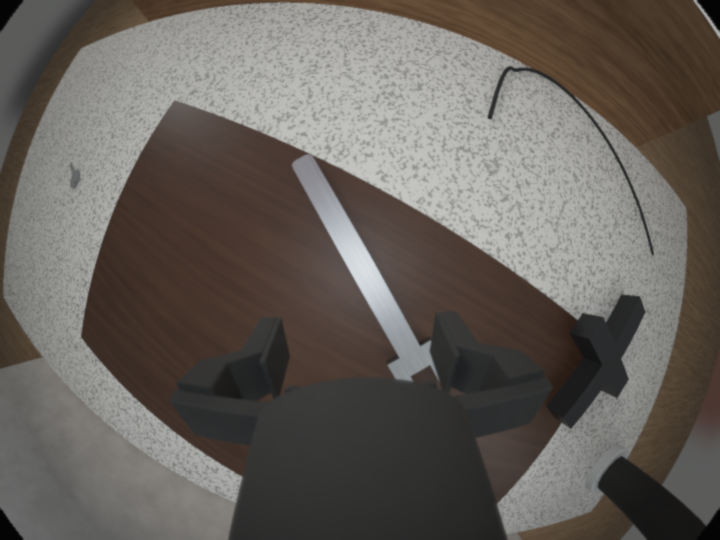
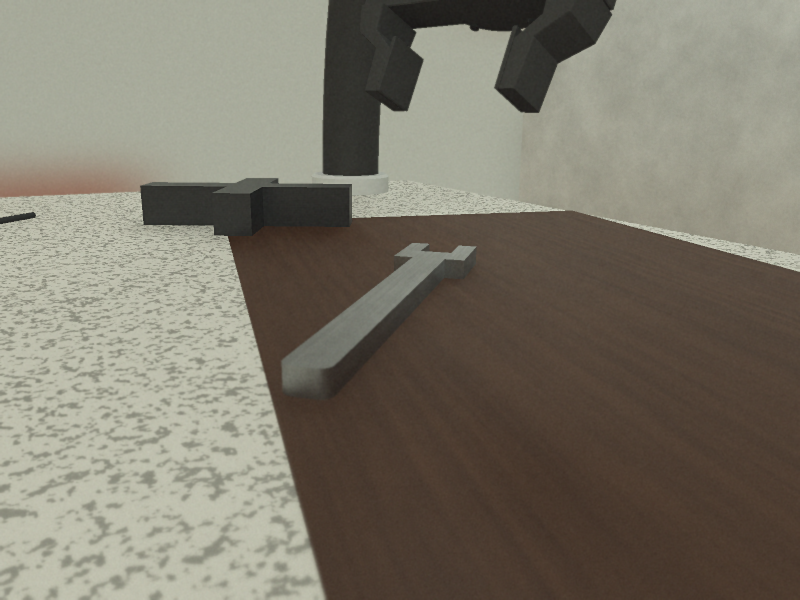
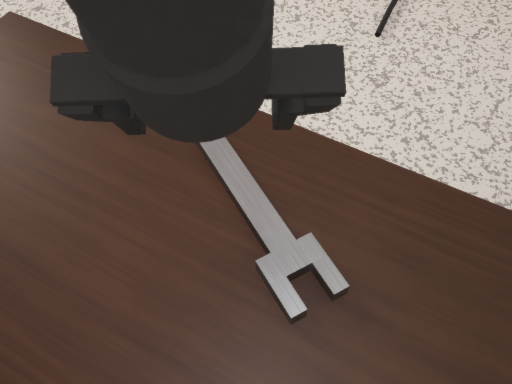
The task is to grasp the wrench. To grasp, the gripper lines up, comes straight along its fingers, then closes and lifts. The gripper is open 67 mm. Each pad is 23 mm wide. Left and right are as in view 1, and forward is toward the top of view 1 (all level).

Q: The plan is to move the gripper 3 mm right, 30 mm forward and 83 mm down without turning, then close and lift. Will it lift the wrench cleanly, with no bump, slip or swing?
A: No.

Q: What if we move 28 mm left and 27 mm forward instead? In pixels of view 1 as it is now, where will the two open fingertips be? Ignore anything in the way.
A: [230, 278] and [372, 274]

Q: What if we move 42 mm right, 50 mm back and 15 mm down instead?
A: [374, 416] and [486, 402]
